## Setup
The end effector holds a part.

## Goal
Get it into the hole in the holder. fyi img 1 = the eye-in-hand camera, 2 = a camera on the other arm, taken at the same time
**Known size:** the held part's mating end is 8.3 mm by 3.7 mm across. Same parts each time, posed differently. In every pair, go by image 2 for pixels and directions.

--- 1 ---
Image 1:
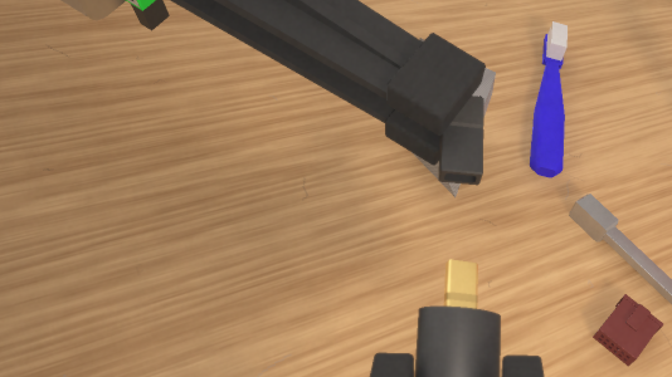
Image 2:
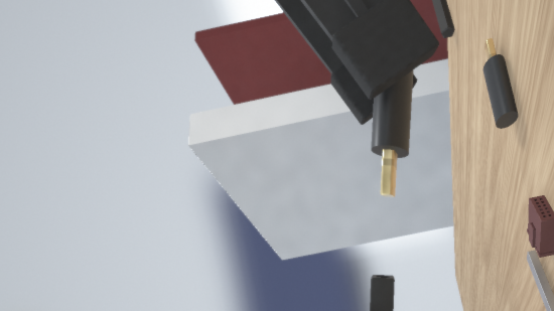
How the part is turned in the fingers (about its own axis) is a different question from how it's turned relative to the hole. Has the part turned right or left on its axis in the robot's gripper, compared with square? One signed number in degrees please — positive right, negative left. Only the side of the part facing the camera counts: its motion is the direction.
-16
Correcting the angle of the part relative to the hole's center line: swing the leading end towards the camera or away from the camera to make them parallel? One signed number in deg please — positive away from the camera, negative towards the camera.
0
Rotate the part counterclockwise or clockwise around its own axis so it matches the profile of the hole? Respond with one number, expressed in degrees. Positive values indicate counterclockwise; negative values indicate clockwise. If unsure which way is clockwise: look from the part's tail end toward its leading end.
9
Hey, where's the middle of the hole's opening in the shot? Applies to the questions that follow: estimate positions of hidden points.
(382, 276)

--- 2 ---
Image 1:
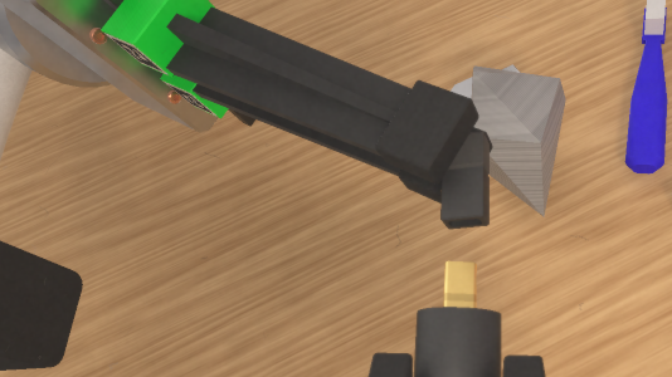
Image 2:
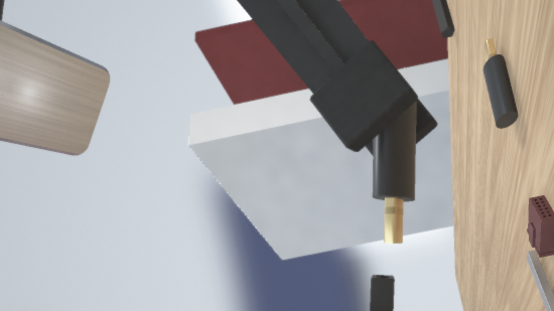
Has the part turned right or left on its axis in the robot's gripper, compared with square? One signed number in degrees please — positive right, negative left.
-4
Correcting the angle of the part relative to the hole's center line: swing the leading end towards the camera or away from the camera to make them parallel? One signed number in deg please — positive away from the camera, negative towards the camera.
0
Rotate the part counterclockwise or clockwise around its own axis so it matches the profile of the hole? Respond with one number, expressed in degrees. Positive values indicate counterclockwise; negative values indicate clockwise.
20
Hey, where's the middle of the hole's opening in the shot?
(382, 276)

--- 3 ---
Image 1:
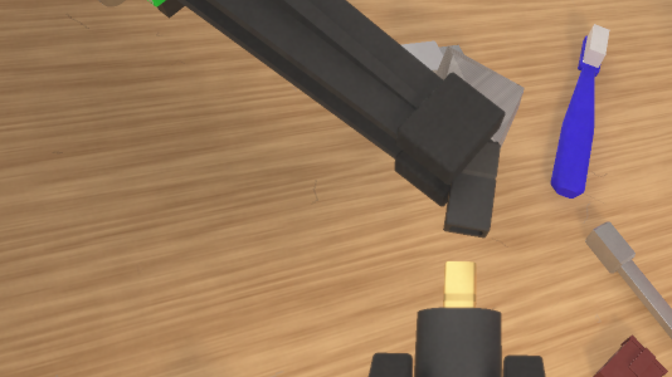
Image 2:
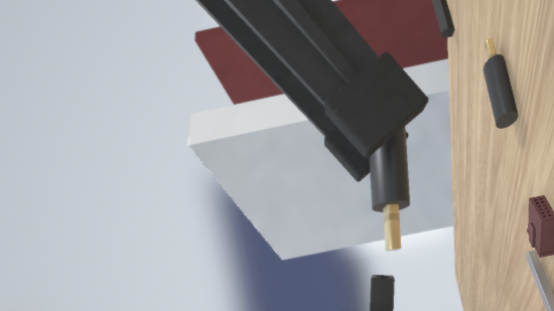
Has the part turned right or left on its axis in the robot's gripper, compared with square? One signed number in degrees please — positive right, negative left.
2
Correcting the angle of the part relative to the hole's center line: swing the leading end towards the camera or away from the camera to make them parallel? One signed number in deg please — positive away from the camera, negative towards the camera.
6
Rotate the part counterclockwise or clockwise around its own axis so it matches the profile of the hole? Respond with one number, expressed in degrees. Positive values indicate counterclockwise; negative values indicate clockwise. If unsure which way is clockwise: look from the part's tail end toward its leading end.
-10
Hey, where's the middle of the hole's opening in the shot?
(382, 276)

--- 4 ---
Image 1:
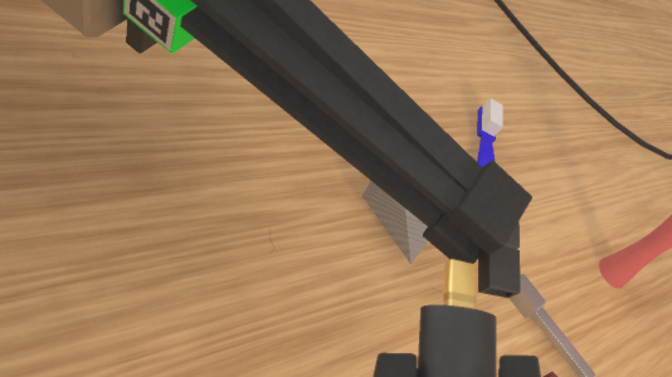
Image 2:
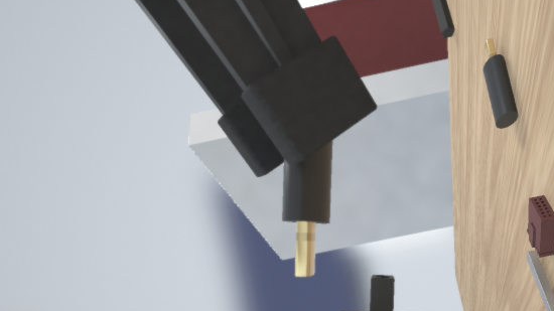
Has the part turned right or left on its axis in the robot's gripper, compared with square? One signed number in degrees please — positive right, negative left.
-30
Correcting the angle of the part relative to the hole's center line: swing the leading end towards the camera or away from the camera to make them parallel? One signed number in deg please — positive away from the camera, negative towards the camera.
0
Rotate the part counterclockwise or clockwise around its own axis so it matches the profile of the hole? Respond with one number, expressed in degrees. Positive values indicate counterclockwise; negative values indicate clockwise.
1
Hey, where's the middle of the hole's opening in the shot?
(382, 276)
